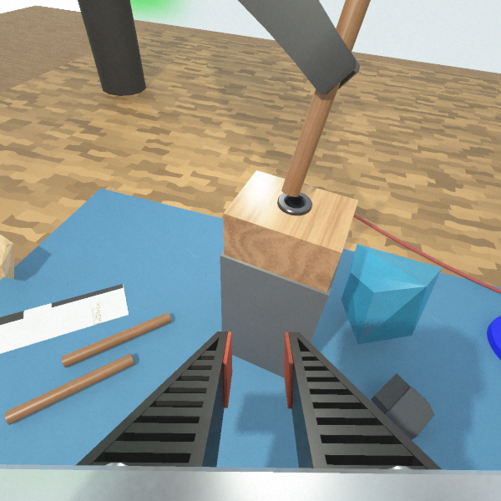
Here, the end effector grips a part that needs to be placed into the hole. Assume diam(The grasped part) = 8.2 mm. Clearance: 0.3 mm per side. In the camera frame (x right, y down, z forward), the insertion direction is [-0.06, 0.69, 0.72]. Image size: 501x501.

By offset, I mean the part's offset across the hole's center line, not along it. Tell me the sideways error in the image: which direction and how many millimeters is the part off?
Left, 2.9 mm

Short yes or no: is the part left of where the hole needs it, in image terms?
Yes

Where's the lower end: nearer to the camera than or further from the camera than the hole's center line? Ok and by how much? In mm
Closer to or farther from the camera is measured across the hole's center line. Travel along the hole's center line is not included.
0.6 mm further

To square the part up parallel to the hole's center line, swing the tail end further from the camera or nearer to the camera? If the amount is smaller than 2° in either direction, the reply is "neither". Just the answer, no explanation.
nearer
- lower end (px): (290, 193)
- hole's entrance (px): (295, 201)
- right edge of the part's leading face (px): (298, 195)
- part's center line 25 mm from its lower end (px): (309, 137)
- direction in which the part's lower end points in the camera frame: [-0.27, 0.84, 0.46]
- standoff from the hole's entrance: 3.5 mm
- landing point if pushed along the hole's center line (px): (288, 199)
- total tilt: 21°
